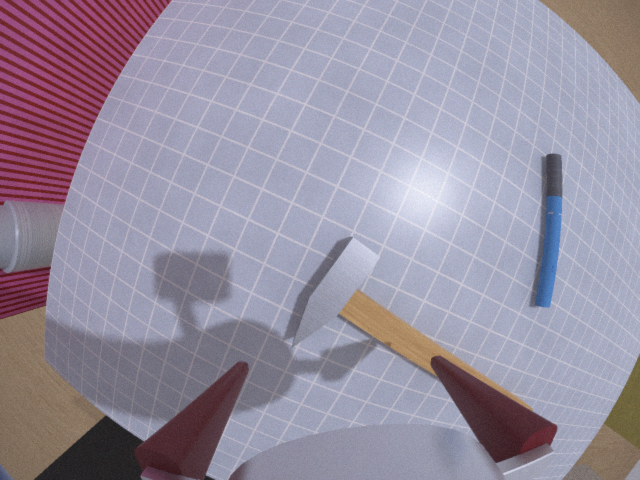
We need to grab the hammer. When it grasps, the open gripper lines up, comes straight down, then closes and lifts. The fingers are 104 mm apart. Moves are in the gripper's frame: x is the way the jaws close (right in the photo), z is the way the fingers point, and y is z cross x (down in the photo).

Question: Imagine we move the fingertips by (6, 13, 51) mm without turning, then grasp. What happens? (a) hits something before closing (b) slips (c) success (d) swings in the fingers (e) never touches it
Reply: a

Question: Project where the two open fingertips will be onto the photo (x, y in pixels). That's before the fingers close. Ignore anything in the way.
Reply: (274, 351) and (412, 347)

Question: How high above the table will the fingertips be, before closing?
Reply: 13 mm
